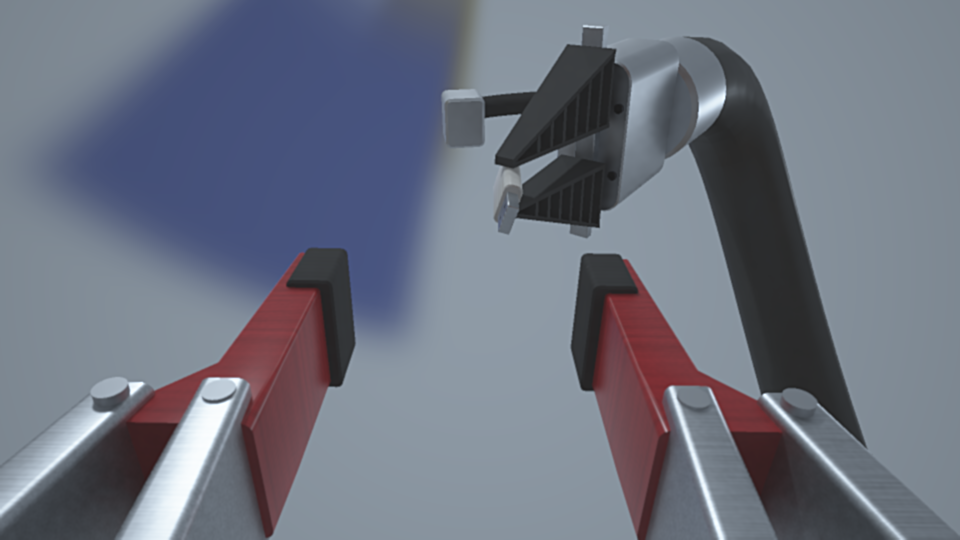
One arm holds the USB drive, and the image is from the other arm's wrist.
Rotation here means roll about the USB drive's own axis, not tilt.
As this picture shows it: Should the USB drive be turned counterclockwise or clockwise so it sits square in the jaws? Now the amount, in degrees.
18 deg counterclockwise

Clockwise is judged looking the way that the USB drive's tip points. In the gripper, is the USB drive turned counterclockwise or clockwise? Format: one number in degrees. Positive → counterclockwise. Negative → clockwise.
+18
